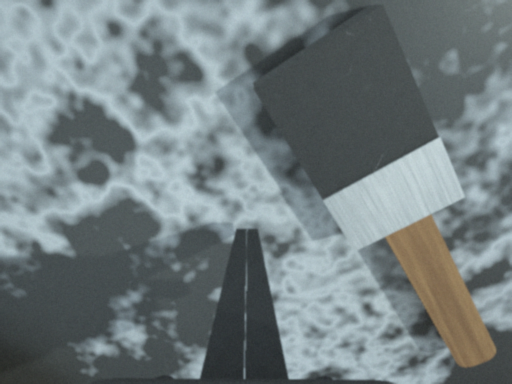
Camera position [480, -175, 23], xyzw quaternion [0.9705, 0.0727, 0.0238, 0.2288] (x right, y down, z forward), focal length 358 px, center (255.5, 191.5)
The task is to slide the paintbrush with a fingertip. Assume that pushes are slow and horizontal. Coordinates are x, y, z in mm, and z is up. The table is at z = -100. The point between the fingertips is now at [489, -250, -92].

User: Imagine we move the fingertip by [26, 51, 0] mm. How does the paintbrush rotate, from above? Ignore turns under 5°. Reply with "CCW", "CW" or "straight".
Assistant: CW

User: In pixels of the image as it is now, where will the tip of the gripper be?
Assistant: [347, 110]

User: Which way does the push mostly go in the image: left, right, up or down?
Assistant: up

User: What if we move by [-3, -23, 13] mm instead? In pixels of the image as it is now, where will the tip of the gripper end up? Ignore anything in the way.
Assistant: [231, 301]

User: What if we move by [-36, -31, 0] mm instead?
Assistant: [149, 284]
